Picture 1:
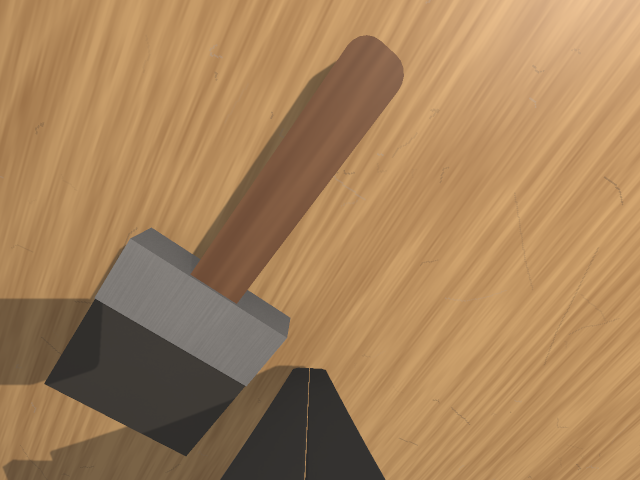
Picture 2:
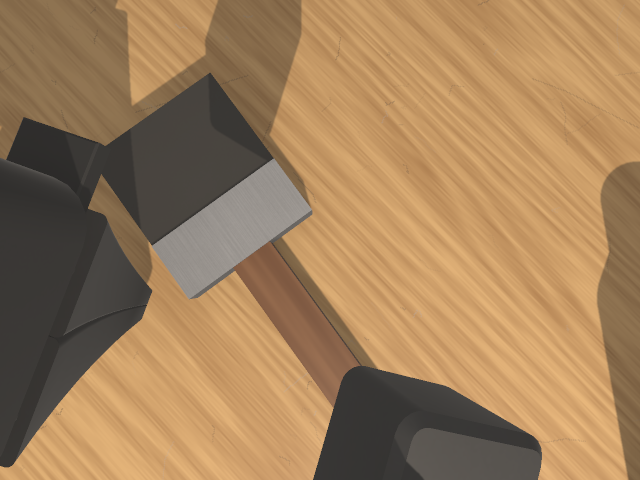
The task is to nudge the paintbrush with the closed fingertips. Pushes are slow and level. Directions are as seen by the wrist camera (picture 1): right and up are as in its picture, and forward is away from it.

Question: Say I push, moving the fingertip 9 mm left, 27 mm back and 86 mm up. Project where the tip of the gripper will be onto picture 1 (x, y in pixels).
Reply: [277, 121]

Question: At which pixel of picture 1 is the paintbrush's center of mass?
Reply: [205, 300]

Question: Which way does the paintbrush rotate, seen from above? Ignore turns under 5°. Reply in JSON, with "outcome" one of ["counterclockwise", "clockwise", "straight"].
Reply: {"outcome": "counterclockwise"}
